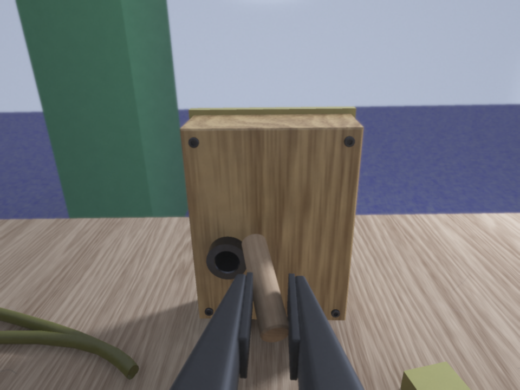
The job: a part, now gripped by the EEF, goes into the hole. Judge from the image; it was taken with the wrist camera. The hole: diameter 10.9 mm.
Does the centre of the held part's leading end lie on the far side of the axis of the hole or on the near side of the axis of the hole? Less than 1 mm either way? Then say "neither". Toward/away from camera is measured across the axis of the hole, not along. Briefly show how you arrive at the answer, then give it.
Tip at (253, 241), hole at (226, 262)
Gap along the axis ≈ 1.8 mm
Pushed straight in, it lands at (253, 239)
Its miss has a component of 26.8 px to the near side
Scale that way ≈ 1.93 px/mm
Offset = 26.8 / 1.93 = 13.9 mm
=> near side
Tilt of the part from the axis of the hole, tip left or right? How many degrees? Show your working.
Tip at (253, 241)
30 mm back along its center line: (267, 300)
If it were straight, that would be at (249, 284)
The difference has a component of 21.7 px right
At about 2.74 px/mm, that's 21.7 / 2.74 = 7.9 mm
Its tail end leans asin(7.9 / 30) = 15° that way, so its tip points left
=> 15° left
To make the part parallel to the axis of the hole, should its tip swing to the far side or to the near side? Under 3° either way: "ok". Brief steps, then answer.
Tip at (253, 241)
30 mm back along its center line: (267, 300)
If it were straight, that would be at (249, 284)
The difference has a component of 16.0 px to the far side
At about 2.24 px/mm, that's 16.0 / 2.24 = 7.1 mm
Its tail end leans asin(7.1 / 30) = 14° that way, so its tip points to the near side
=> far side
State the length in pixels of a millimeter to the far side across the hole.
1.9
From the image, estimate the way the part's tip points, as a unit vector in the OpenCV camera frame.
[-0.19, -0.63, 0.76]
